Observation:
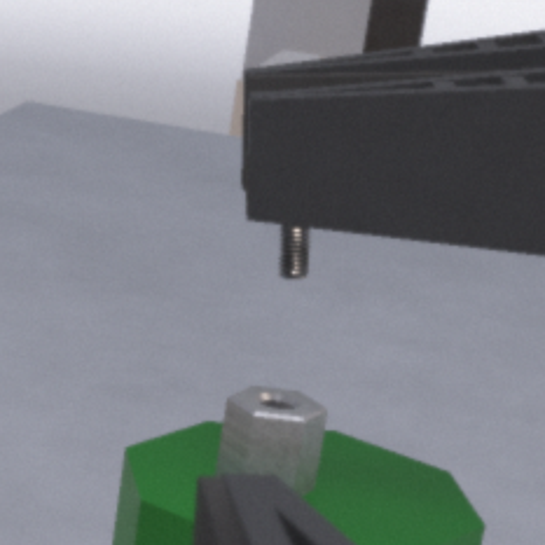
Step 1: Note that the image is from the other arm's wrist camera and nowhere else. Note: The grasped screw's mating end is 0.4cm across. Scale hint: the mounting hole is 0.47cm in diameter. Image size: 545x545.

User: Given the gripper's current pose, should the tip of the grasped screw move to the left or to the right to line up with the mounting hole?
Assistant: Right
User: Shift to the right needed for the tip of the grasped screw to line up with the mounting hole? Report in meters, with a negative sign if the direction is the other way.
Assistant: 0.0006
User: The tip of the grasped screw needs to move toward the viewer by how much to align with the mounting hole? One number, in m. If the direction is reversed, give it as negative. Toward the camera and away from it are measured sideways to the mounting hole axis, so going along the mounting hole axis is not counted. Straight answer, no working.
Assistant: 0.0029
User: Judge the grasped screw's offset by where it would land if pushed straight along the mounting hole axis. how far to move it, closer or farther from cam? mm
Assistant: closer, 2.9 mm
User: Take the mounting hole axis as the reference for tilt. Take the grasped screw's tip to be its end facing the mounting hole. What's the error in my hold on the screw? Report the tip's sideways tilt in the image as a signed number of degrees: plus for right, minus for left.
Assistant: 7.1°
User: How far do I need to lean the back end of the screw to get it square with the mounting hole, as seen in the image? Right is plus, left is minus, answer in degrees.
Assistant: 7.1°
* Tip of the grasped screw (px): (293, 275)
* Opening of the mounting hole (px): (277, 401)
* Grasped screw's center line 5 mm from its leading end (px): (294, 237)
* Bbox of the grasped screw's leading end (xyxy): [277, 271, 309, 280]
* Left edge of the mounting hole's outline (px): (260, 398)
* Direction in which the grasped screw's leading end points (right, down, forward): [0.03, 0.92, 0.39]
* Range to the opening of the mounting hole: 27.9 cm
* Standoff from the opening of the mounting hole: 0.0160 m
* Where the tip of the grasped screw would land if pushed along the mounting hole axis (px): (274, 393)
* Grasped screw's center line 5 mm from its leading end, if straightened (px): (299, 238)
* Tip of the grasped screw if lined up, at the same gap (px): (297, 282)
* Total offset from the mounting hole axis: 0.0029 m
